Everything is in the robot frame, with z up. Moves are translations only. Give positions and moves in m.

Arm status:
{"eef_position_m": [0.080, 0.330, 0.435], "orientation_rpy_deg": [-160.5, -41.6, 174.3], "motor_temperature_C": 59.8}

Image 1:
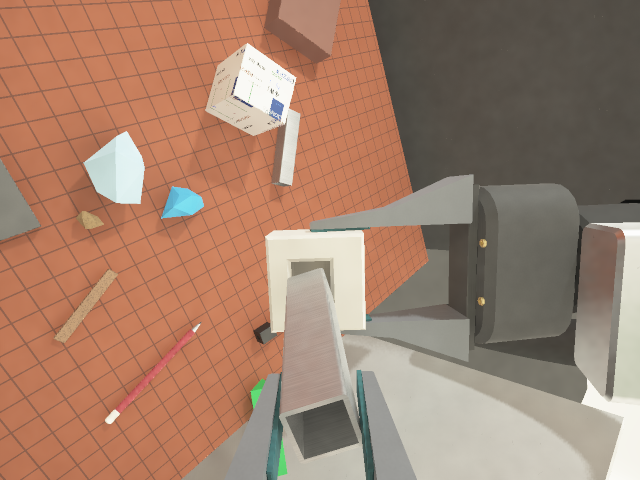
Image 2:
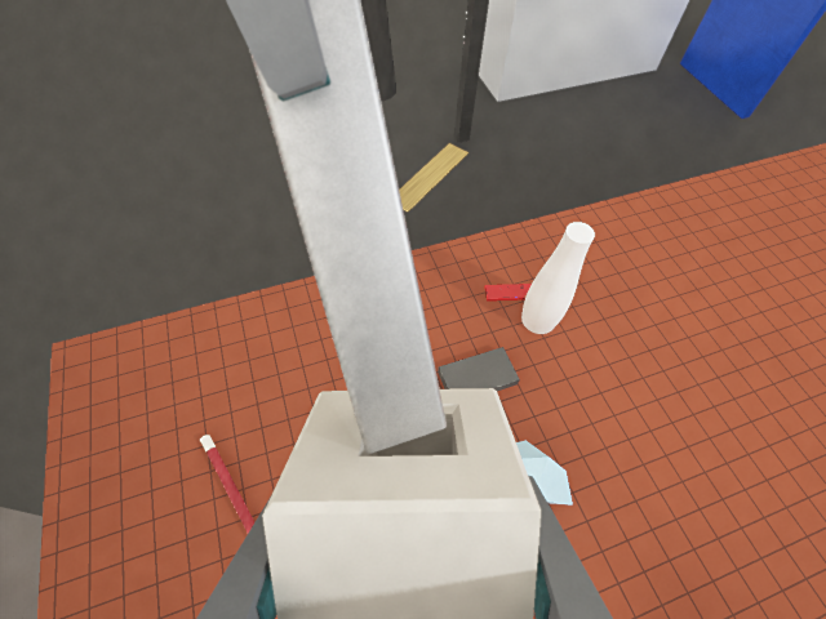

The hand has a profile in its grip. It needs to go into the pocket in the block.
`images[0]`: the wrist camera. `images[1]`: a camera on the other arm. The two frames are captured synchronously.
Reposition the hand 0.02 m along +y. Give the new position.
[0.080, 0.350, 0.435]
